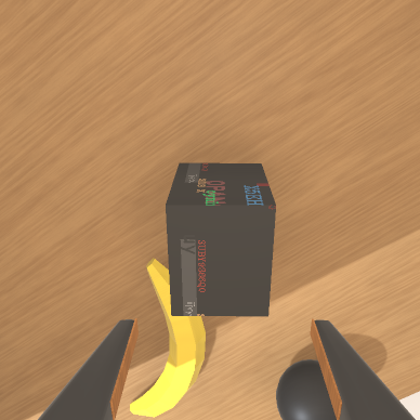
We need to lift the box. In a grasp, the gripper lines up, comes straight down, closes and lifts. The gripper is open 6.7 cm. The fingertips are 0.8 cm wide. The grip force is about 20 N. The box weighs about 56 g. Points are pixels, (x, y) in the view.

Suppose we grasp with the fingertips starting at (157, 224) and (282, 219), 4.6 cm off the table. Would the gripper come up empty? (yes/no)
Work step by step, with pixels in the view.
Way in: clear.
The fingers overlap it by 2.2 cm from their tips.
Width at the pads: 5.1 cm
Once gripped, the pads press on it head-on.
Weight: about 56 g
Center of mass: (220, 233), 1.3 cm horizontally from the middle of where it's gripped
The pads can hold that.
Answer: no
